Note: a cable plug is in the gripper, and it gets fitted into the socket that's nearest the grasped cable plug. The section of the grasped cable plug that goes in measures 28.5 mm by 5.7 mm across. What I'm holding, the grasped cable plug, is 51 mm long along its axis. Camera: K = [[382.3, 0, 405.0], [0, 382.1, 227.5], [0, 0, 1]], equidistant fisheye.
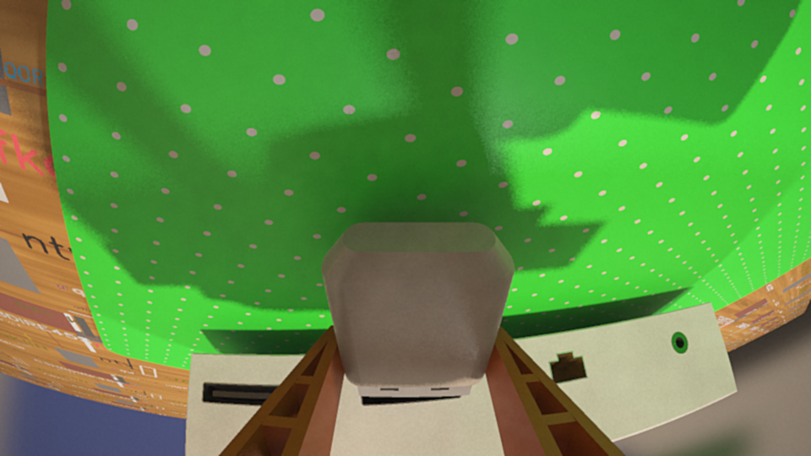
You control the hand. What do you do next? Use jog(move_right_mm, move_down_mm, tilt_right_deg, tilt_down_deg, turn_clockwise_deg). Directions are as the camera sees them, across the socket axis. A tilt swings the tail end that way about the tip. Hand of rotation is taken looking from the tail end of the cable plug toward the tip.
jog(-0.1, -1.0, 2, 19, -5)
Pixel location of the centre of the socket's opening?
[411, 391]
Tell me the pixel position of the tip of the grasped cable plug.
[414, 387]
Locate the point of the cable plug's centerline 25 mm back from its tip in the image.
[416, 332]
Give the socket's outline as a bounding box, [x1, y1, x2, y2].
[361, 376, 460, 405]
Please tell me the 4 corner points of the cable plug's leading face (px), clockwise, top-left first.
[360, 377], [467, 377], [469, 395], [359, 396]
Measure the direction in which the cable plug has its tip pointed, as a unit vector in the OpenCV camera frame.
[0.00, 0.79, 0.62]
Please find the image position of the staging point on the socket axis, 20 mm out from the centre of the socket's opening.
[415, 380]
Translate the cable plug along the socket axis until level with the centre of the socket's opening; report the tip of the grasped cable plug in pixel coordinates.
[411, 395]
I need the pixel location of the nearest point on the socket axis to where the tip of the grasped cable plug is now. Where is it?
[413, 383]
